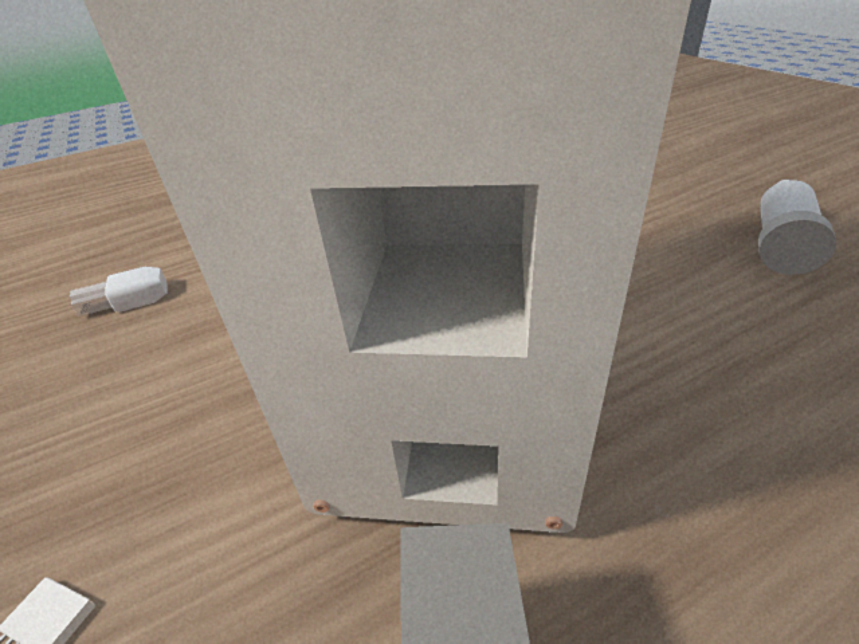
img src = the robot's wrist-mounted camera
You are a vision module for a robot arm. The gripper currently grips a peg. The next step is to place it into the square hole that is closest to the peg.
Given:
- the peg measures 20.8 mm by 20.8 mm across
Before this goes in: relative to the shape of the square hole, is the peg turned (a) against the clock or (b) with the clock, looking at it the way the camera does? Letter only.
b

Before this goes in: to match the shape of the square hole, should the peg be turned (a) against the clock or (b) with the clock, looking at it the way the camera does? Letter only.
a

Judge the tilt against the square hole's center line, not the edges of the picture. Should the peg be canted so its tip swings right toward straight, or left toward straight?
Right

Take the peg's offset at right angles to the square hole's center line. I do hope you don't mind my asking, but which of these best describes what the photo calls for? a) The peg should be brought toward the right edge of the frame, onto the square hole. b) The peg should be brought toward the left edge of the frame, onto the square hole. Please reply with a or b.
b

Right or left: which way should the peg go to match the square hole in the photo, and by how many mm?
Left, 2.9 mm

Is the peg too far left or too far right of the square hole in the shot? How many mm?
Right, 2.9 mm
